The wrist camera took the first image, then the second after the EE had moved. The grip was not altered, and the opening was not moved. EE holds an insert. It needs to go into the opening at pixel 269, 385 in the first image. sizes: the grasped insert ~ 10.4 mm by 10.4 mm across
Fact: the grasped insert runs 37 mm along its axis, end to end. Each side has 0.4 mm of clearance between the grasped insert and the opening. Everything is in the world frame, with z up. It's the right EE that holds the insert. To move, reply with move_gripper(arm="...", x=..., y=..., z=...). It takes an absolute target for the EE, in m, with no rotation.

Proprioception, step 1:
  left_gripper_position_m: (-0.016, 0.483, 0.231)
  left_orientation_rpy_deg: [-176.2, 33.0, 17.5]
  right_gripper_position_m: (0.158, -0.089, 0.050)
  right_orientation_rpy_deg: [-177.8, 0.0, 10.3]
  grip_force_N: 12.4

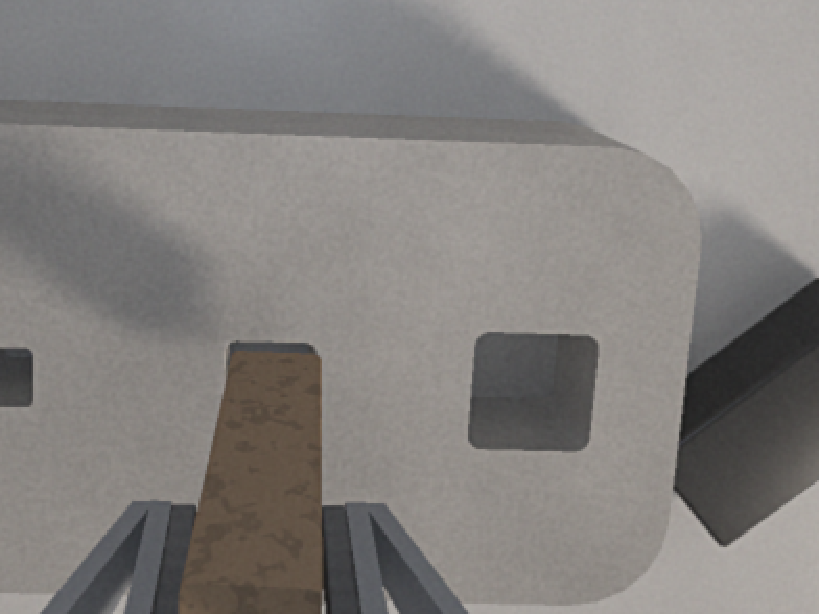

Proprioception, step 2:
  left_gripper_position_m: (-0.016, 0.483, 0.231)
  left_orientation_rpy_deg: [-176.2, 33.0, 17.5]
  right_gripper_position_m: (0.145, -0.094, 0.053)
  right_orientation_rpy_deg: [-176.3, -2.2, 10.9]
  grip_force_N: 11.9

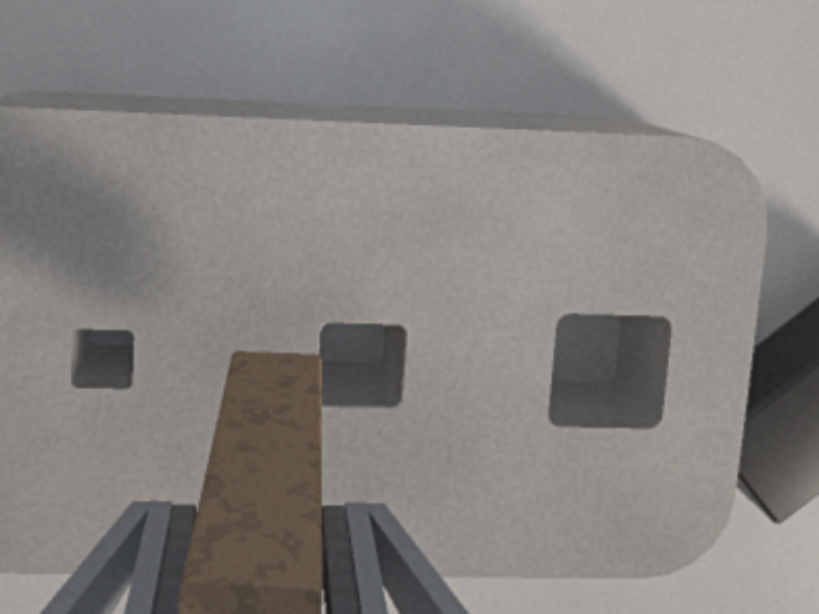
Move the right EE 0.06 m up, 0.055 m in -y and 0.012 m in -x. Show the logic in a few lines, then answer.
Now at (0.145, -0.094, 0.053)
Move by (-0.012, -0.055, 0.060)
x: 0.145 - 0.012 = 0.133
y: -0.094 - 0.055 = -0.149
z: 0.053 + 0.060 = 0.113
Answer: move_gripper(arm="right", x=0.133, y=-0.149, z=0.113)
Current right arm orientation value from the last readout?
[-176.3, -2.2, 10.9]
